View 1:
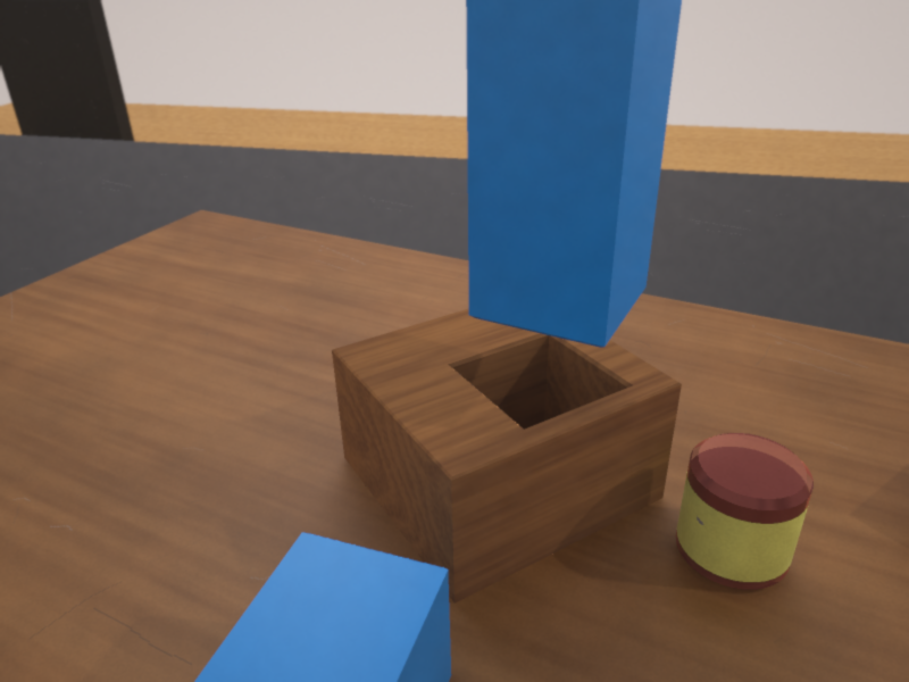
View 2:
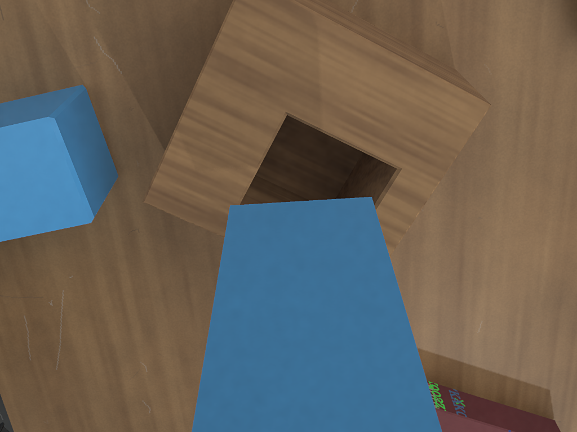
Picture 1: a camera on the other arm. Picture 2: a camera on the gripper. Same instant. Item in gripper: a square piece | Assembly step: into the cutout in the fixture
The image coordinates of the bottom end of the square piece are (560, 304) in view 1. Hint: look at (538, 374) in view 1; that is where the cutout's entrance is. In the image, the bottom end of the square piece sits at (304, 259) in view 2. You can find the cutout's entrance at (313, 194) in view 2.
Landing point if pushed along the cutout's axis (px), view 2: (301, 216)
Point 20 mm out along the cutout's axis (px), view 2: (316, 225)

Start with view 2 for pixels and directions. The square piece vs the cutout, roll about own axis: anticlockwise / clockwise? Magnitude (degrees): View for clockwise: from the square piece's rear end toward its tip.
Anticlockwise, 31°

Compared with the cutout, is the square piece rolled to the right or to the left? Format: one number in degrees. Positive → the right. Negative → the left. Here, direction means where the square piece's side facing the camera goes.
-31

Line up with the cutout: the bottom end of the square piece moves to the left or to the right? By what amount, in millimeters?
Right, 4 mm
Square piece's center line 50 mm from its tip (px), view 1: (571, 114)
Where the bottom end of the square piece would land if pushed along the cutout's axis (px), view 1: (555, 387)
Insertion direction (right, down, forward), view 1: [0.02, 0.87, 0.50]
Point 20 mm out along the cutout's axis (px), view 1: (540, 314)
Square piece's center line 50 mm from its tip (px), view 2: (312, 386)

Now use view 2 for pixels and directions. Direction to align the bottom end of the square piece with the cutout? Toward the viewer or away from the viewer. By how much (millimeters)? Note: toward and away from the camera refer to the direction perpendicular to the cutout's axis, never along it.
Toward, 7 mm

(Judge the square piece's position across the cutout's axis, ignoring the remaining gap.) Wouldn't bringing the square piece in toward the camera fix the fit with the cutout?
Yes
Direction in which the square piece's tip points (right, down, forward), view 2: [-0.01, -0.45, 0.90]
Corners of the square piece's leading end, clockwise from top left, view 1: (475, 318), (526, 269), (640, 291), (601, 347)
